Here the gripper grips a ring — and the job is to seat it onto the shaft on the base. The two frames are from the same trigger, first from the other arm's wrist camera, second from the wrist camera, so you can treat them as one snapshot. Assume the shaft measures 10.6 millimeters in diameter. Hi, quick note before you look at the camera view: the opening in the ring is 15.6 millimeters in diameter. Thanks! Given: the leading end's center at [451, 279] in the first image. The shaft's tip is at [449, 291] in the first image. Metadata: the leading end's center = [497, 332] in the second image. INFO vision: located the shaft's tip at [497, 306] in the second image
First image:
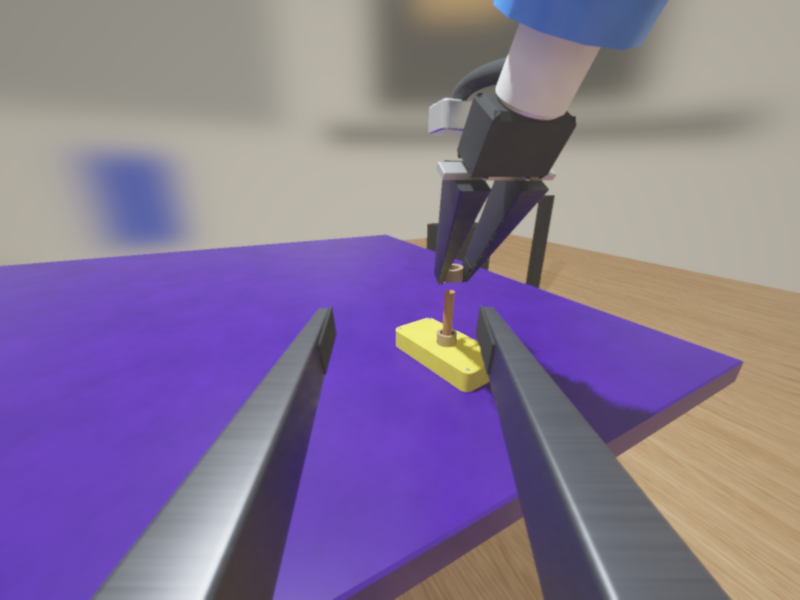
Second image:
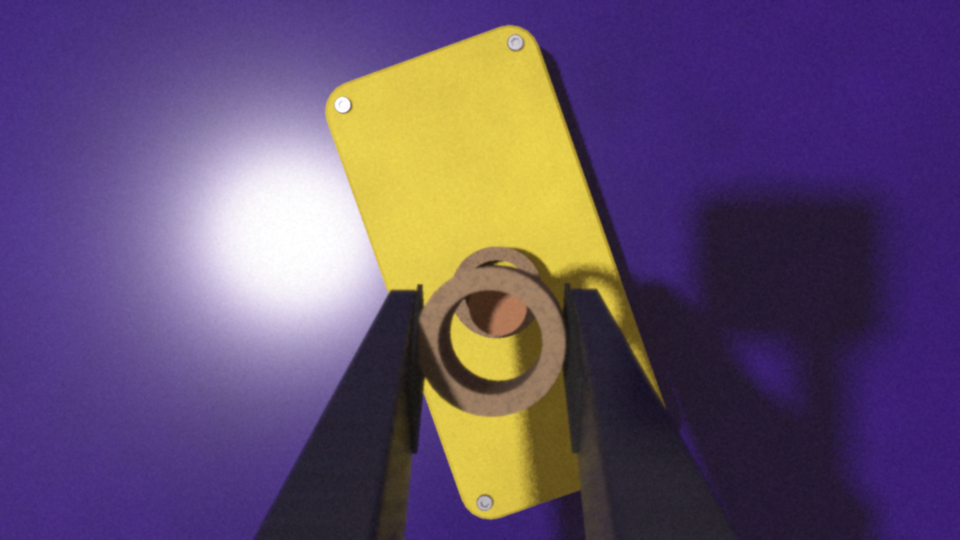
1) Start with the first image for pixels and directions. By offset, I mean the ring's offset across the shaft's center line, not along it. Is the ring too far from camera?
No
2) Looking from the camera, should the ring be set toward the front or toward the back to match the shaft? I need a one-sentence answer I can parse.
It should be set toward the back.
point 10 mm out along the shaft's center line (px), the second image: [497, 311]
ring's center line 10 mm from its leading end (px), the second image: [491, 340]
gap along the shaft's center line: 14.2 mm
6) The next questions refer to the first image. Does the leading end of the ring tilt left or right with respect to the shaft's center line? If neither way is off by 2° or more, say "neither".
right
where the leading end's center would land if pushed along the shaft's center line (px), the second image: [497, 324]
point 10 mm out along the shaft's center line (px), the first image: [450, 282]
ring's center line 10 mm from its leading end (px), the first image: [451, 269]
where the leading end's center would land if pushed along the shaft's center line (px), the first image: [451, 292]
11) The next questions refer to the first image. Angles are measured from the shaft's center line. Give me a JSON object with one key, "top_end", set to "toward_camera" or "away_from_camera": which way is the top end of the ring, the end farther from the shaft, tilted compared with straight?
{"top_end": "toward_camera"}
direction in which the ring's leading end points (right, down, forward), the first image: [0.09, 0.91, 0.39]
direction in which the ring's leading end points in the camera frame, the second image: [0.12, -0.04, 0.99]
